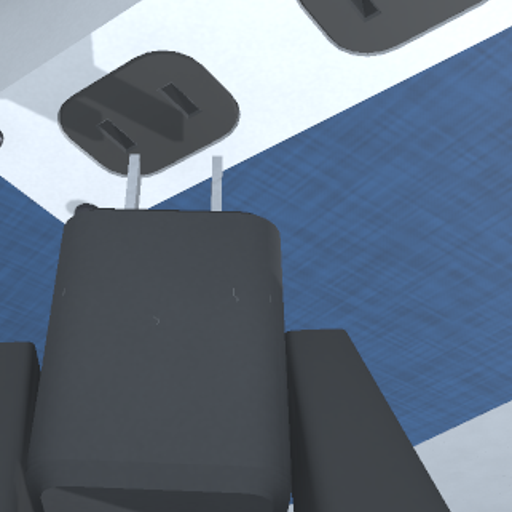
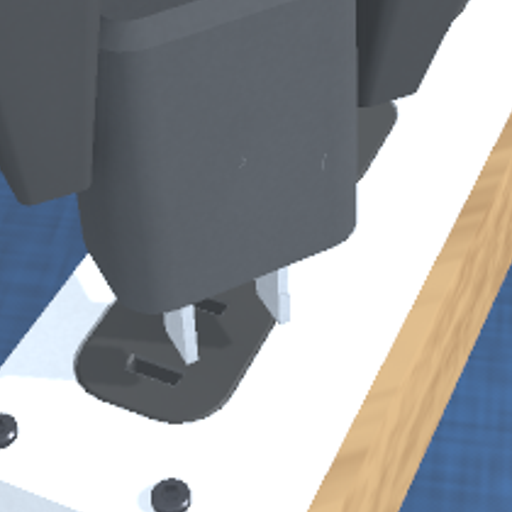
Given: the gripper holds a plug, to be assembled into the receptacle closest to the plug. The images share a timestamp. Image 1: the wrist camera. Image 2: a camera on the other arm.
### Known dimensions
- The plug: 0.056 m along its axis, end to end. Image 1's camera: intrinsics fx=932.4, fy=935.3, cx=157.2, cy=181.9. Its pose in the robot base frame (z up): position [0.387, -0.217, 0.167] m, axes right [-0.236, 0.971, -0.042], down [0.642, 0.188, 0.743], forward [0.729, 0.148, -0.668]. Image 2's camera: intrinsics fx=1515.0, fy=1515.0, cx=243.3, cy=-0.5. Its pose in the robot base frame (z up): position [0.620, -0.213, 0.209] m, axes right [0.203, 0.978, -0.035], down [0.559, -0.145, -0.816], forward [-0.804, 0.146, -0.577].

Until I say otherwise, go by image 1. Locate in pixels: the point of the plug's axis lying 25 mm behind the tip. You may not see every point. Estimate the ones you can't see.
x=169, y=299
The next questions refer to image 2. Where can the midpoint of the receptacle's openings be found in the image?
x=177, y=334
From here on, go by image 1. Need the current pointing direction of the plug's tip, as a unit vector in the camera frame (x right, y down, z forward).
[0.05, -0.74, 0.67]
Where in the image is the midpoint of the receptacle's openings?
x=147, y=119
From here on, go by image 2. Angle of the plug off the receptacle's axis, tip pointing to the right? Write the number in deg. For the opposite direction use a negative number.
1
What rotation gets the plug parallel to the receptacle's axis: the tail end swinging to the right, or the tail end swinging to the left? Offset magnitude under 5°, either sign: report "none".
none
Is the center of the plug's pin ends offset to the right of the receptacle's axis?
yes
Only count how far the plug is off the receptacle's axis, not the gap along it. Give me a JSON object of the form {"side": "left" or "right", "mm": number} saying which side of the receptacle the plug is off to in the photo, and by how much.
{"side": "right", "mm": 6.4}
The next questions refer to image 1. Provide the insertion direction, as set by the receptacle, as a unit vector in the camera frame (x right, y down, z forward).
[0.04, -0.74, 0.67]
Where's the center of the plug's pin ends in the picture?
x=176, y=167
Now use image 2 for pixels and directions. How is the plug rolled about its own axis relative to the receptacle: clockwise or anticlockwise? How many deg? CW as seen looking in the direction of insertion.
38° clockwise
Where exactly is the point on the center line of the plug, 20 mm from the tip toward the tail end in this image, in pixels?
x=219, y=209
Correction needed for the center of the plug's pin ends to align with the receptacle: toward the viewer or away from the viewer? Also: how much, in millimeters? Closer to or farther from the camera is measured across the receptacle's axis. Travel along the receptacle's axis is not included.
3.8 mm away
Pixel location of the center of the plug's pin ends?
x=228, y=327
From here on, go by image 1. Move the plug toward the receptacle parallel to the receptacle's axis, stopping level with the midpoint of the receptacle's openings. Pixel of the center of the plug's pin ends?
x=177, y=146
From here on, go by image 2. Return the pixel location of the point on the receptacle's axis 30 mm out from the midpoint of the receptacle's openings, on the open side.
x=162, y=156
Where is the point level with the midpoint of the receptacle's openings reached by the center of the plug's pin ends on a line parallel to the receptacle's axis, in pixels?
x=229, y=353
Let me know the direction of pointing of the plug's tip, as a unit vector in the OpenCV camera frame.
[0.05, 0.82, 0.57]
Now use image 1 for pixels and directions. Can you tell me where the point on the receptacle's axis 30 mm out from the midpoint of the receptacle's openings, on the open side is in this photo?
x=136, y=276
